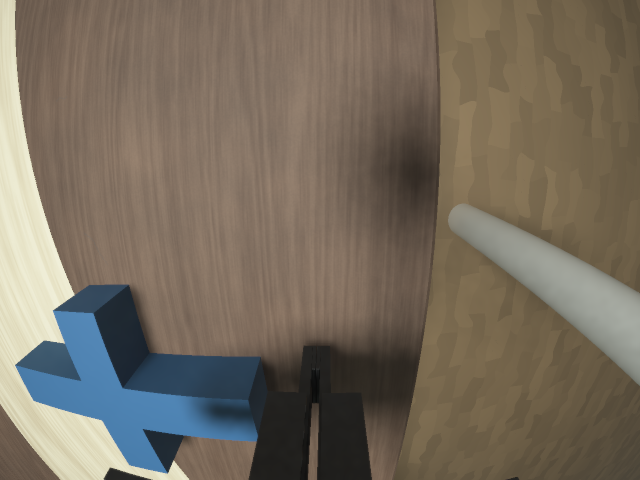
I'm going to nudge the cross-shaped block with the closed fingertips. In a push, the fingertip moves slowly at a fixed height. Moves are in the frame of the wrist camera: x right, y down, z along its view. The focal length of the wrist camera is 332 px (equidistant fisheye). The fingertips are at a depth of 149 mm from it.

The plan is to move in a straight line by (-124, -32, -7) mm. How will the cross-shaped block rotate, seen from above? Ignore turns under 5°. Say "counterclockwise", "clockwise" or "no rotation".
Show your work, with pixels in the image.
The push goes from (316, 363) to (81, 290).
In the image, it goes mostly left.
The center of mass is at (124, 387). Projected to the push's height, it's at (133, 375).
The push's line passes above the center of mass.
Pushing left, above the center of mass, turns it counterclockwise.
Answer: counterclockwise

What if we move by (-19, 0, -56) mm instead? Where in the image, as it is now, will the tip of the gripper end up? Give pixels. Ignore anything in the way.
(256, 423)

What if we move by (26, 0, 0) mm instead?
(371, 362)
